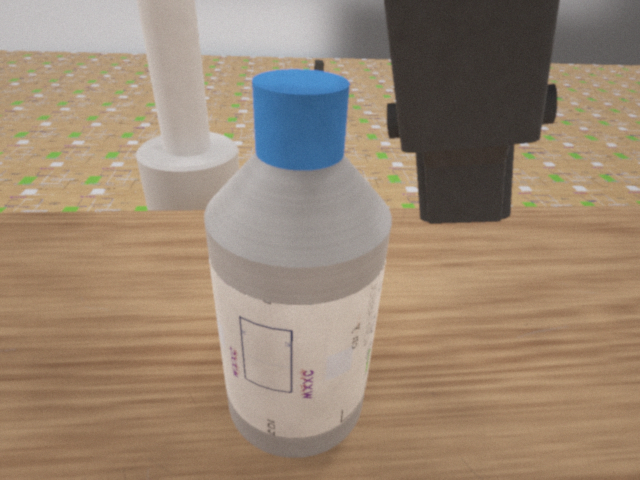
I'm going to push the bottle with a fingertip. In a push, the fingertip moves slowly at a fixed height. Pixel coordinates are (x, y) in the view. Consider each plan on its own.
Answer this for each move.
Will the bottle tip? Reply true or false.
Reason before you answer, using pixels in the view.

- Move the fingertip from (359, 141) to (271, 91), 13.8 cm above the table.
Center of mass: (297, 300)
The push is 13.8 cm up, and the edge of the base is 3.2 cm past the center of mass.
Tipping takes table friction over about 0.2, and most tables have more.
Answer: true

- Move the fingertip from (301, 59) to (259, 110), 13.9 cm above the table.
Center of mass: (297, 300)
The push is 13.9 cm up, and the edge of the base is 3.2 cm past the center of mass.
Tipping takes table friction over about 0.2, and most tables have more.
Answer: true
